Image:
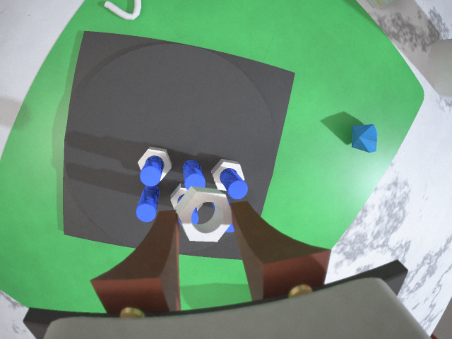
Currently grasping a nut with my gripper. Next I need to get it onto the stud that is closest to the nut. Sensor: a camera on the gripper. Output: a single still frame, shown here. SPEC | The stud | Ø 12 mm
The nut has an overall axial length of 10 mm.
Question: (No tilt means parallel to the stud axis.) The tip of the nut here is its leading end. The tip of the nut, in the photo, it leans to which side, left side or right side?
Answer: left

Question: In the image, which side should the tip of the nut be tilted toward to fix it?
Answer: Right
